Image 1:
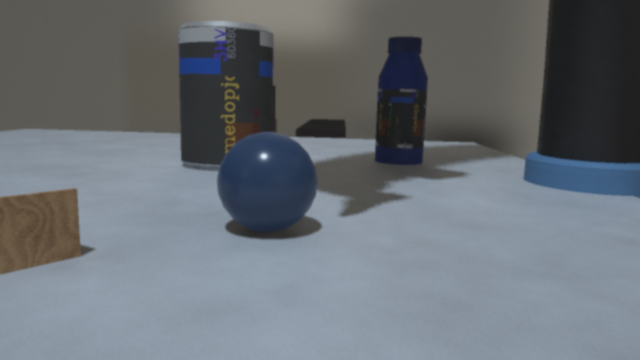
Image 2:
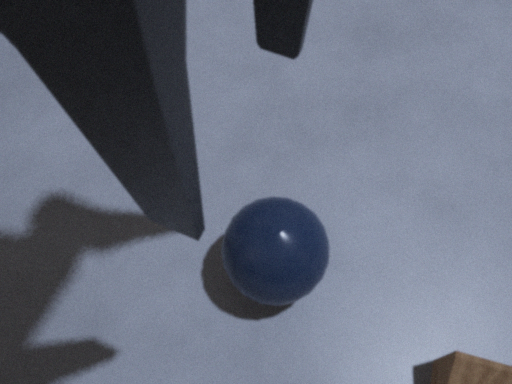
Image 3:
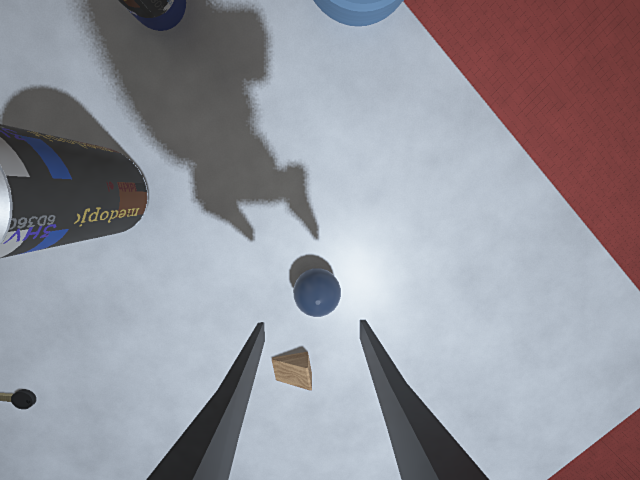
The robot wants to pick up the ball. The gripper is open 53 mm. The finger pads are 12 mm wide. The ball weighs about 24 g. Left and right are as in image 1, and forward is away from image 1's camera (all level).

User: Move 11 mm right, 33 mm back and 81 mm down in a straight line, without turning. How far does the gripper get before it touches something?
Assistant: About 68 mm
